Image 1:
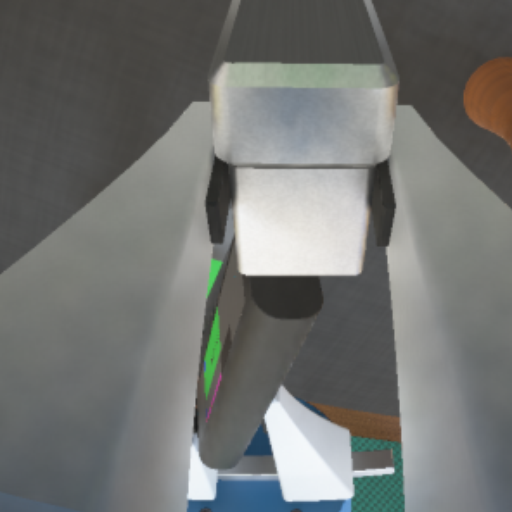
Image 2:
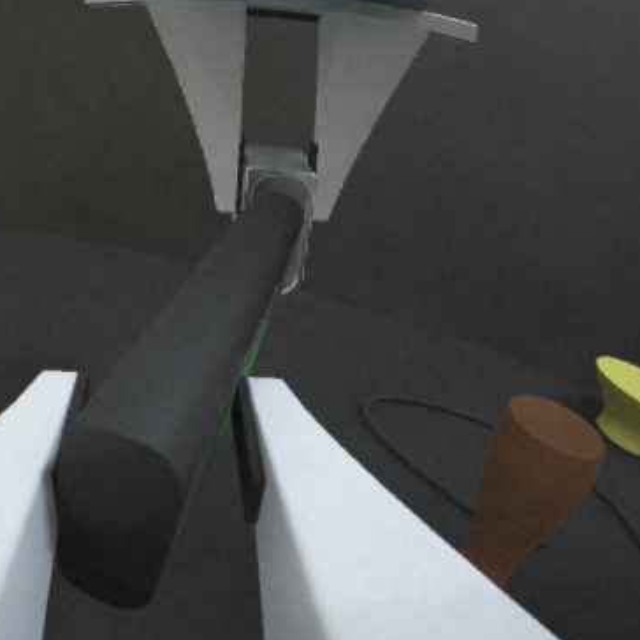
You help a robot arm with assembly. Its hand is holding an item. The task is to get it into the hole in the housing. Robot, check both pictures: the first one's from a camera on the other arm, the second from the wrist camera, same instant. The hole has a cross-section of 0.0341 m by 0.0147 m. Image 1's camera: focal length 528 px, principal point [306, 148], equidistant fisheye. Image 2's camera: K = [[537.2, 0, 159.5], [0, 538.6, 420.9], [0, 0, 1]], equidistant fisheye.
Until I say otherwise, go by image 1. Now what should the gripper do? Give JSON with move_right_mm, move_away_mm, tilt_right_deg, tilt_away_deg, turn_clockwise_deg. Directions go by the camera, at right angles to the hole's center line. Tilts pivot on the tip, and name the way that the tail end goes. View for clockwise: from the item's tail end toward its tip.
{"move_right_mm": 3.6, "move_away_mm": -0.2, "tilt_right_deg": 14, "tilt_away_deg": -2, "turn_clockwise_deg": -8}
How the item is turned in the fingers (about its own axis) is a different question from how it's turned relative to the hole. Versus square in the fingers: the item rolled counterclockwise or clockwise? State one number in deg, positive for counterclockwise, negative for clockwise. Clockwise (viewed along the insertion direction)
-8
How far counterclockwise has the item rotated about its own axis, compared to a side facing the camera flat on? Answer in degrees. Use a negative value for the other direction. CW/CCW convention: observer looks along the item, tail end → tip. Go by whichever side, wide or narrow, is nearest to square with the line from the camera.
-21
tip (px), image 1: [280, 248]
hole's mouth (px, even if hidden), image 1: [299, 194]
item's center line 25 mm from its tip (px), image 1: [255, 317]
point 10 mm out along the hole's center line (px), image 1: [299, 234]
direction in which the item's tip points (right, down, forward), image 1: [0.26, -0.77, -0.59]
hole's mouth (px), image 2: [275, 236]
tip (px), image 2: [265, 253]
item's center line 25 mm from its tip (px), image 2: [244, 292]
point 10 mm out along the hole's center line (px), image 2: [278, 248]
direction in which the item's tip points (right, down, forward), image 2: [0.35, -0.59, 0.72]
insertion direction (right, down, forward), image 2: [0.11, -0.61, 0.79]
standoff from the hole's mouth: 14.2 mm
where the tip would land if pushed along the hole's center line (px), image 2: [262, 236]
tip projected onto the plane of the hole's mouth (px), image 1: [279, 193]
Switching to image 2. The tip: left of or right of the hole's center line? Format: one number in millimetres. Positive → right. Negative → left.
-3.5
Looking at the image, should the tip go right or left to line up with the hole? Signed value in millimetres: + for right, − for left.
3.5
